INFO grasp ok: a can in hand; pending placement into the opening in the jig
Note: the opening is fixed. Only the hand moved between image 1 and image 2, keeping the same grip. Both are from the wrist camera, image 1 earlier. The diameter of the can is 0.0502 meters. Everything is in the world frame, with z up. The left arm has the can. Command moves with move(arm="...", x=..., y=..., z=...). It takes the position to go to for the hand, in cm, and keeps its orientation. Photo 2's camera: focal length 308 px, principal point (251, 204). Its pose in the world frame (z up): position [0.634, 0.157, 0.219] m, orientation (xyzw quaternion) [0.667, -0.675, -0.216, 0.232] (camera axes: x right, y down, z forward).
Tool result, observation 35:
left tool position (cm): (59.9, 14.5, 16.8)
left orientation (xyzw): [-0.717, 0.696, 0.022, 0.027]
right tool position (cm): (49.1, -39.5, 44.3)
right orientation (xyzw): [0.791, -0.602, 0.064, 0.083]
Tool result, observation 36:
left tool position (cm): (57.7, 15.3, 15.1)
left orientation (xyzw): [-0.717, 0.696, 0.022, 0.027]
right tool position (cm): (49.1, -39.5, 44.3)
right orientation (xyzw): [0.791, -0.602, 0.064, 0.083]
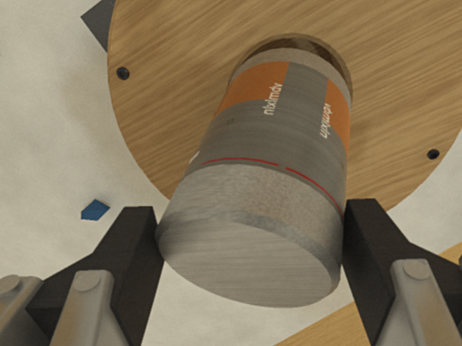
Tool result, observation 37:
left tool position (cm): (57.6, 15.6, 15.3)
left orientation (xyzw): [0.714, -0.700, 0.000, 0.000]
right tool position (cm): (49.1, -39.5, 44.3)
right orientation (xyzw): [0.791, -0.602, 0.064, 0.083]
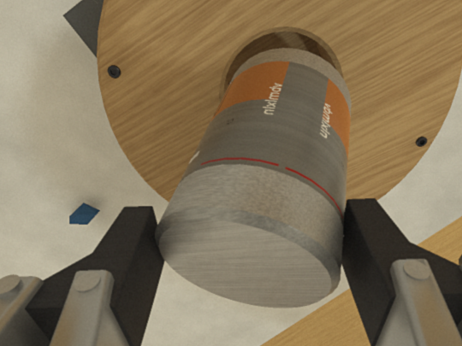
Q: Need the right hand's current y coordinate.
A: -39.5 cm
